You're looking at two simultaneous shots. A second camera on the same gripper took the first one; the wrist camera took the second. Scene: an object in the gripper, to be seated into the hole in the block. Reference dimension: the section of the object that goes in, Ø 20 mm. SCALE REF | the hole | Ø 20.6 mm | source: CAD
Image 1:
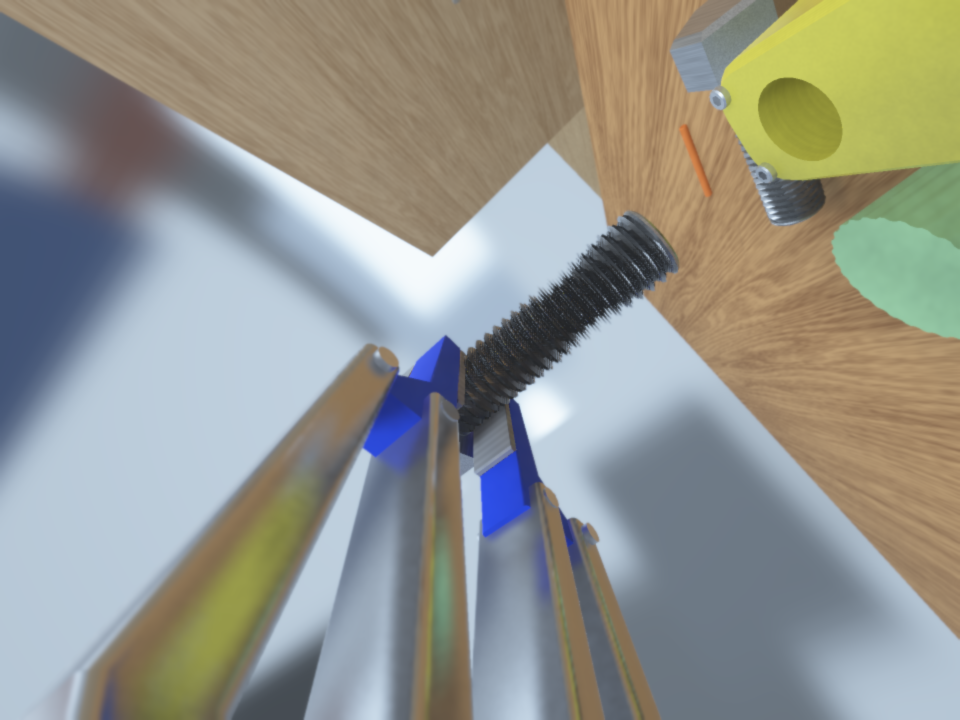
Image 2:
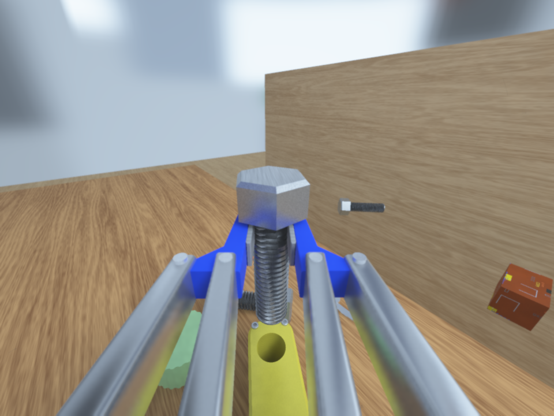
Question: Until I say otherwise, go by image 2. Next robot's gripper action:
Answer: It's lined up and straight, so slide it straight in.
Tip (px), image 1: (653, 239)
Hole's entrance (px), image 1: (796, 121)
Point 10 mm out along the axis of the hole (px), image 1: (753, 157)
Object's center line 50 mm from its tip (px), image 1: (500, 365)
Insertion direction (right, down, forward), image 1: [0.73, -0.62, -0.28]
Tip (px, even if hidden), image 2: (271, 311)
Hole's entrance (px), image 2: (271, 346)
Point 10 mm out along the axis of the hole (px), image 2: (271, 337)
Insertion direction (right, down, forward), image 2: [-0.01, 0.90, 0.44]
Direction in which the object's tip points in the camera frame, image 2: [-0.01, 0.90, 0.44]
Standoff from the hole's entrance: 36.0 mm
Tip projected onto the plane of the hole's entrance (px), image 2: (271, 346)
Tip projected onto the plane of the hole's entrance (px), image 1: (796, 121)
